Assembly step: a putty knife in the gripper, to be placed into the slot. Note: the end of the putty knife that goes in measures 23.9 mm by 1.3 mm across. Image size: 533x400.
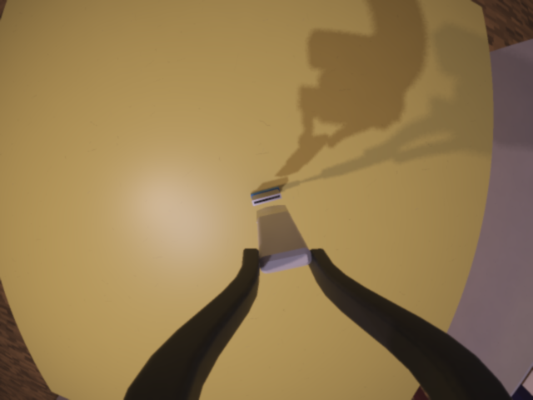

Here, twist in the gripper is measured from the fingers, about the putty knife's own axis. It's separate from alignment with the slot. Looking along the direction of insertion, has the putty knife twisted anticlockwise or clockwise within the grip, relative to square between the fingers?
anticlockwise

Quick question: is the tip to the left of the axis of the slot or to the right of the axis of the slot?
Right

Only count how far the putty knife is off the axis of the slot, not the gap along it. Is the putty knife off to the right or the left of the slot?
It's off to the right.

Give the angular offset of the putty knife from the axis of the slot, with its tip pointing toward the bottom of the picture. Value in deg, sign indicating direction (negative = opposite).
0

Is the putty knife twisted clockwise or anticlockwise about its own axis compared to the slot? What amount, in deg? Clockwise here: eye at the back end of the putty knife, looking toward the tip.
Clockwise, 3°

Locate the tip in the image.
[270, 206]

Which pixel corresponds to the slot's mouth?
[266, 199]

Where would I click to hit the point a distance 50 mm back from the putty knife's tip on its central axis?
[274, 222]

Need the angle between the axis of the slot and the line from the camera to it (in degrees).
11°

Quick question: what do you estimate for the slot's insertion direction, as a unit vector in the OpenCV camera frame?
[-0.05, -0.19, 0.98]

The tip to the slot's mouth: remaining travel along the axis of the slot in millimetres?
Hard to tell from nearly end-on: probably 12 to 38 mm. A side view would help.

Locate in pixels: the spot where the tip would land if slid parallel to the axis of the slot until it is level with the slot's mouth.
[268, 201]
